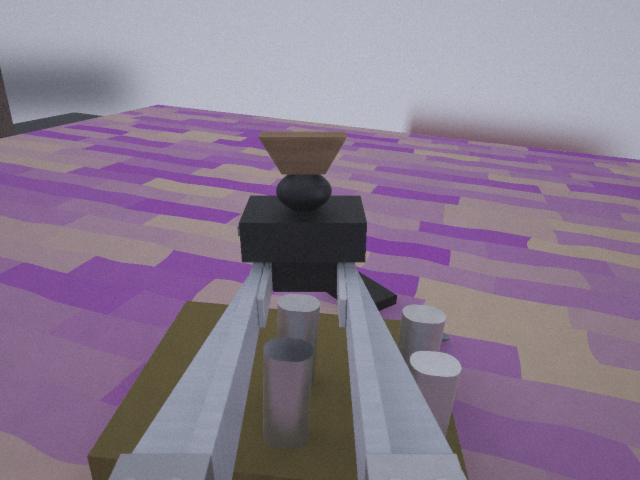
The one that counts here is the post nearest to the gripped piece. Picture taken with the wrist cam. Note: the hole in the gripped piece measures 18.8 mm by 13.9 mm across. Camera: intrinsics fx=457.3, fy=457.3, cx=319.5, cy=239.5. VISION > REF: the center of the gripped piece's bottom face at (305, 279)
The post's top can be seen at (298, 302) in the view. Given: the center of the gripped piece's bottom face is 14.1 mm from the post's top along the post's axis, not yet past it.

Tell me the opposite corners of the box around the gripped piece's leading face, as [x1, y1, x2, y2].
[272, 268, 336, 292]
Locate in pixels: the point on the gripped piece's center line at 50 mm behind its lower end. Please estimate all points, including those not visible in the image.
(303, 158)
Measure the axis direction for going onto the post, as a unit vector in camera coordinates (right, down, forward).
[-0.05, 0.91, 0.42]
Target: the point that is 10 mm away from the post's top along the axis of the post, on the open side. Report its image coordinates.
(299, 282)
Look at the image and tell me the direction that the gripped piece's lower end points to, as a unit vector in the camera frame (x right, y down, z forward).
[0.00, 0.91, 0.42]
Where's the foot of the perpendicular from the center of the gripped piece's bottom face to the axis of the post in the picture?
(300, 273)
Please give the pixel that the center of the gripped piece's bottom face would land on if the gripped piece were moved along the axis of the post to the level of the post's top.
(303, 309)
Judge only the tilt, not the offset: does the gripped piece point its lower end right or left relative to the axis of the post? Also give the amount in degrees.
Right, 3°
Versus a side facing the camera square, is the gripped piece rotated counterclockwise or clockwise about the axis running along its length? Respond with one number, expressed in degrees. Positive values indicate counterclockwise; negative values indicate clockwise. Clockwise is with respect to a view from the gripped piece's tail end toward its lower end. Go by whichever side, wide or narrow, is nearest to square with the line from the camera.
-2
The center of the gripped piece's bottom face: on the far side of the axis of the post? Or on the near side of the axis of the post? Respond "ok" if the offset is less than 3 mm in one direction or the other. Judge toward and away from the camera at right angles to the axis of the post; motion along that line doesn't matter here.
Near side
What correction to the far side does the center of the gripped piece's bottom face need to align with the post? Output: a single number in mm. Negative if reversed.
4.8
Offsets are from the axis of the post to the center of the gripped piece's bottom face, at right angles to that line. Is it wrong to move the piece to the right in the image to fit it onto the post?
Yes
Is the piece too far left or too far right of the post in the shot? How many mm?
Right, 2.3 mm
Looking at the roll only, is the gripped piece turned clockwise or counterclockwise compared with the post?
Counterclockwise
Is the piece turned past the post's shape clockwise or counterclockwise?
counterclockwise
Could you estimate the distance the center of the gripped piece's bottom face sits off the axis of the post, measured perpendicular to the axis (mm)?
5.4 mm
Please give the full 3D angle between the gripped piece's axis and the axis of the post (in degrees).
3°
